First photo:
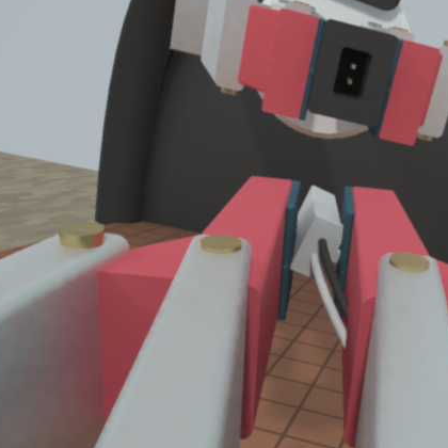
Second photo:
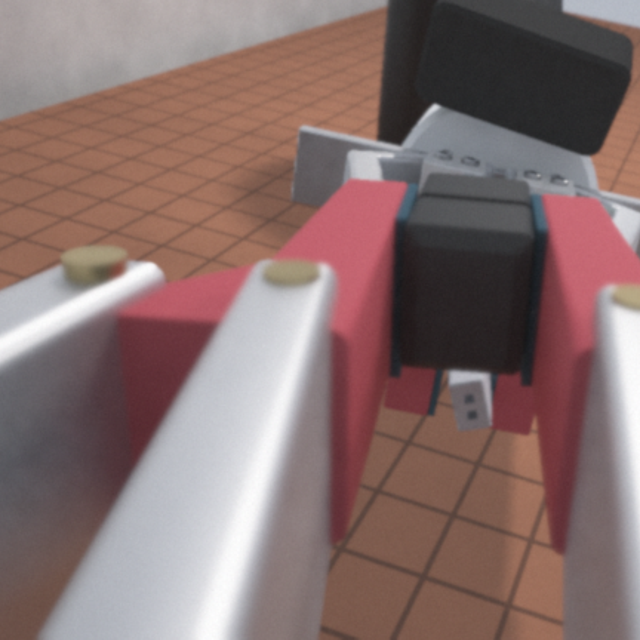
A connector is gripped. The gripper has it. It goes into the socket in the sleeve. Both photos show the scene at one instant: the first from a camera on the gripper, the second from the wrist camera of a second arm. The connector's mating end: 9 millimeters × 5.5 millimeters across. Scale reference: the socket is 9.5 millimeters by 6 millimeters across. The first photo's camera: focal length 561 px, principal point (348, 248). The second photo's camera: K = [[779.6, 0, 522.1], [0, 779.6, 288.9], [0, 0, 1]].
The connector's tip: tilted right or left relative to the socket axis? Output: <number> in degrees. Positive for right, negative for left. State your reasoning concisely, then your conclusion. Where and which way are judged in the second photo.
Tip at (470, 407)
10 mm back along its center line: (471, 375)
If it were straight, that would be at (473, 377)
The difference has a component of 2.5 px left
At about 5.89 px/mm, that's 2.5 / 5.89 = 0.4 mm
Its tail end leans asin(0.4 / 10) = 2° that way, so its tip points right
Answer: 2
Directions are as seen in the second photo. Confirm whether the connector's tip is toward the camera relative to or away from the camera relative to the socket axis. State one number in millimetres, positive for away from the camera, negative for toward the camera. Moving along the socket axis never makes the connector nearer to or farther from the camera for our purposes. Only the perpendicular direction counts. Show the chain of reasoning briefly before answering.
Tip at (470, 407), socket at (474, 237)
Gap along the axis ≈ 0.4 mm
Pushed straight in, it lands at (470, 408)
Its miss has a component of 170.1 px away from the camera
Scale that way ≈ 6.02 px/mm
Offset = 170.1 / 6.02 = 28.3 mm
Answer: 28.3
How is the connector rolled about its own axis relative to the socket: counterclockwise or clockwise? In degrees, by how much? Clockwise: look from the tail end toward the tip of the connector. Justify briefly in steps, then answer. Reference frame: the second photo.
Across its tip, its midline runs from (453, 409) to (487, 404)
Matched to the socket, that would run from (452, 406) to (487, 408)
So it's rolled about 14° clockwise
Answer: Clockwise, 14 deg
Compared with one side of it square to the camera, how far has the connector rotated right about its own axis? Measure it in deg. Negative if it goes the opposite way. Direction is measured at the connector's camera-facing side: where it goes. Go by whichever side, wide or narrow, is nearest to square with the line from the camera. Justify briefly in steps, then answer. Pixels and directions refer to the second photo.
Across its tip, its midline runs from (453, 409) to (487, 404)
Square to the camera, that would run from (452, 406) to (487, 407)
So it's rolled about 11° left
Answer: -11
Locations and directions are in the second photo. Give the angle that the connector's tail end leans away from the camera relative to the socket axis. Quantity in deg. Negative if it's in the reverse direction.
-1
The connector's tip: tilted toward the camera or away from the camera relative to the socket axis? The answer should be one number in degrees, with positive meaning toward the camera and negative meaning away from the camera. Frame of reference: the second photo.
-1
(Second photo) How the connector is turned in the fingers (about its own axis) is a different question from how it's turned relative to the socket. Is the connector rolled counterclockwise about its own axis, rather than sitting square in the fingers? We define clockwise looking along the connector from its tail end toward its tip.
No
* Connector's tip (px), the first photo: (314, 208)
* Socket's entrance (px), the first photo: (352, 74)
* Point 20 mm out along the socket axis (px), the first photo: (357, 83)
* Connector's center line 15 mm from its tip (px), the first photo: (316, 230)
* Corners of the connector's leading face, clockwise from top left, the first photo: (312, 184), (335, 195), (317, 232), (293, 221)
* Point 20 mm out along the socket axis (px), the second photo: (479, 200)
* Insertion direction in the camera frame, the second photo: [0.01, 0.37, -0.93]
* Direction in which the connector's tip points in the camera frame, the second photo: [0.05, 0.40, -0.92]
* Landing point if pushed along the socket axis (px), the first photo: (314, 208)
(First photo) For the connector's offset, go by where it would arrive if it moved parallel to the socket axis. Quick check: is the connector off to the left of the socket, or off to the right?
It's off to the left.
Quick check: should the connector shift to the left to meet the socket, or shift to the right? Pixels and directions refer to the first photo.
It should shift to the right.
